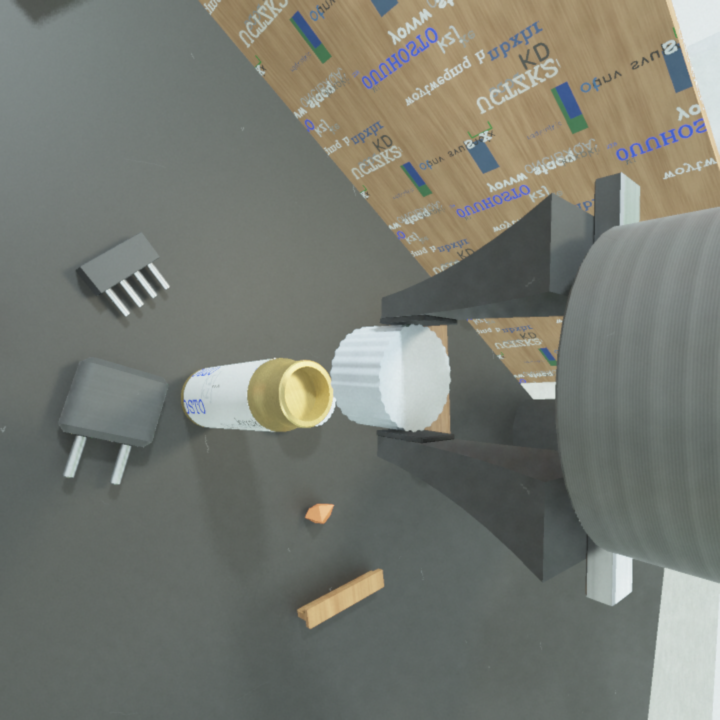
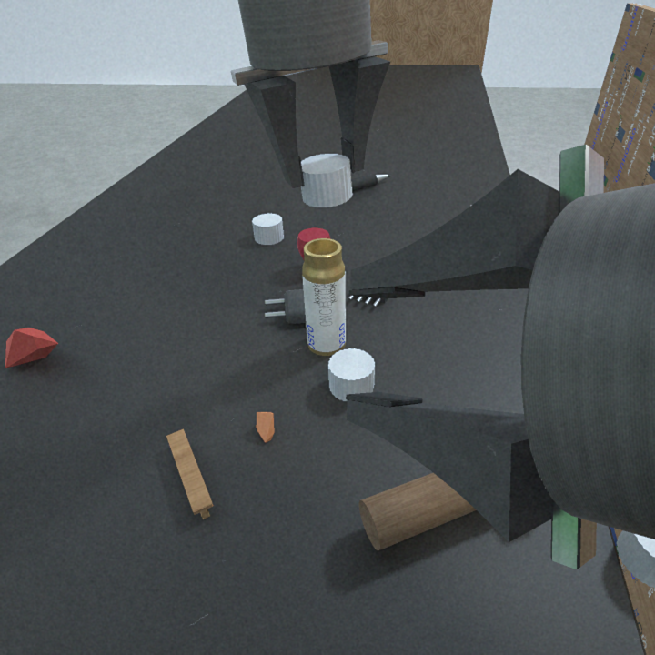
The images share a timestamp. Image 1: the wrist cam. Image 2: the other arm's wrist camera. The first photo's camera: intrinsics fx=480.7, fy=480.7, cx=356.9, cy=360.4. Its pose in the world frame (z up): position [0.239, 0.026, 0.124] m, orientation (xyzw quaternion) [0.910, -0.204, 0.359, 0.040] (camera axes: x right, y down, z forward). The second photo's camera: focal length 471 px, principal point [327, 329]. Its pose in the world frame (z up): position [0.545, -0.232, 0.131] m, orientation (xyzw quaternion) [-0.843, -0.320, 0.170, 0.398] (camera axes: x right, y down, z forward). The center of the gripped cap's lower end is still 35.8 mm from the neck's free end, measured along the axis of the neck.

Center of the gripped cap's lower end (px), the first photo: [368, 375]
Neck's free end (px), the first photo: [308, 393]
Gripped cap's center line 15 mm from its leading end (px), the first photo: [400, 377]
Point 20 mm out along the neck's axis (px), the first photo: [340, 392]
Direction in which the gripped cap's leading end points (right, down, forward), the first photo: [-0.67, -0.01, 0.75]
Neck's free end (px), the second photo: [322, 247]
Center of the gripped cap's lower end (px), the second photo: [327, 196]
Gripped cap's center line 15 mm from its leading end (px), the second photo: [324, 174]
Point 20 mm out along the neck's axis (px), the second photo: [321, 220]
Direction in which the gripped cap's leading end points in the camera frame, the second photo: [0.11, 0.76, 0.64]
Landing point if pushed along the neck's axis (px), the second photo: [329, 244]
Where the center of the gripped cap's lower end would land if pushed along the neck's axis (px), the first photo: [305, 380]
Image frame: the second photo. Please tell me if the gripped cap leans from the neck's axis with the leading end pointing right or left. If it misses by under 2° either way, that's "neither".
Right
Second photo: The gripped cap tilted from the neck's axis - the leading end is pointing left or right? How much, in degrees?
4.4° right
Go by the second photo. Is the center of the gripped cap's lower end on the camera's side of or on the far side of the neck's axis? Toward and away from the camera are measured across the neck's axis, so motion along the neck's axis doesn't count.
Far side
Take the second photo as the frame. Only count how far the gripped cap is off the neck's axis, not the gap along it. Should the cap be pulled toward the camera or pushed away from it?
pulled
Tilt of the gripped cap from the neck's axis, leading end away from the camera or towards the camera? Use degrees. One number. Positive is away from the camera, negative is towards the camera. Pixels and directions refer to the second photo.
1.5
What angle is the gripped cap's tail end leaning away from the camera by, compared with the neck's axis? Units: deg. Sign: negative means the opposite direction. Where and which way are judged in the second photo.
-1.5
